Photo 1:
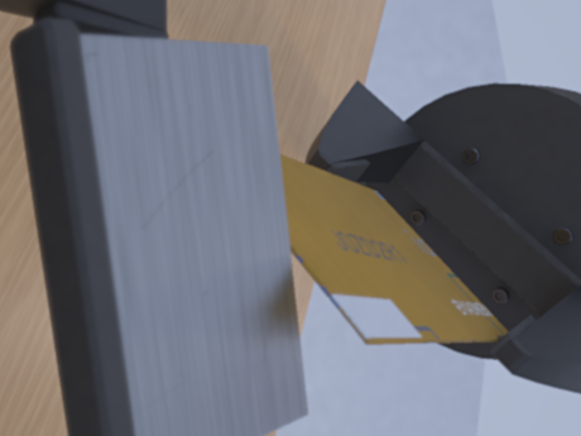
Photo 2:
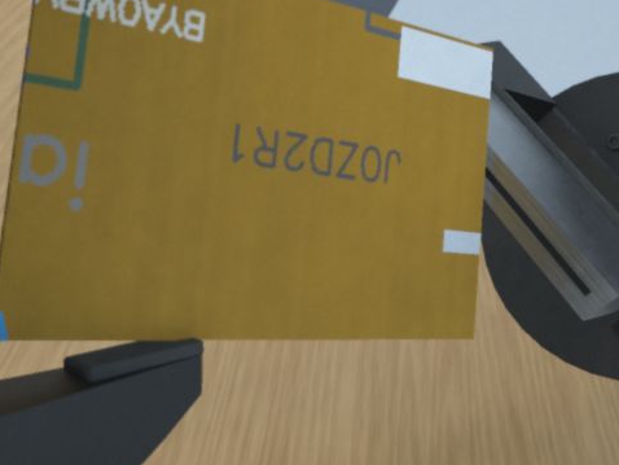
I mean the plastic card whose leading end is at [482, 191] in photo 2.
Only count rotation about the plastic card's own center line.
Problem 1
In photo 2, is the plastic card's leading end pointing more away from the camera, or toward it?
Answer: away

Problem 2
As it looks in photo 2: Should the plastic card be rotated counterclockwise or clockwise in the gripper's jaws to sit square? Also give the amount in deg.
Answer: clockwise, 2°

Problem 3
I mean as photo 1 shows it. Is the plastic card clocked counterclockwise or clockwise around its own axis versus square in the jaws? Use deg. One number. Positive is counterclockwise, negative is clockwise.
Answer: -2

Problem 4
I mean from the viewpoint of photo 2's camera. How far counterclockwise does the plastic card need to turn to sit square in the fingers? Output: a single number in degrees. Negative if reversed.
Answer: -2
